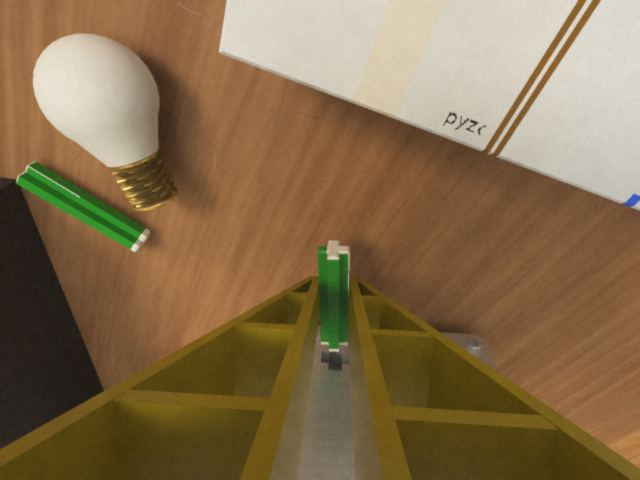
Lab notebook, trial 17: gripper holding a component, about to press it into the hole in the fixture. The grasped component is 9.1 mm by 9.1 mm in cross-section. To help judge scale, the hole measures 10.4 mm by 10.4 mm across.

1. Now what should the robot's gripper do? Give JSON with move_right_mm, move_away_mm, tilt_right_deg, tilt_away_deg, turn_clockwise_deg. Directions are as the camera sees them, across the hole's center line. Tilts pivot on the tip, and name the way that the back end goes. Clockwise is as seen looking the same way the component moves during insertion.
{"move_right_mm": 0.7, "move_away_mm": -0.7, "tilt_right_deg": 2, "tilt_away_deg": 0, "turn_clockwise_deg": 1}
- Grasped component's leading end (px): (334, 342)
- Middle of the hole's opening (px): (335, 357)
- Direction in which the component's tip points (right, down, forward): [0.03, 0.83, 0.56]
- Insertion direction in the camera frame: [-0.01, 0.83, 0.56]
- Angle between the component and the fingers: 65°
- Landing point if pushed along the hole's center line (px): (333, 356)
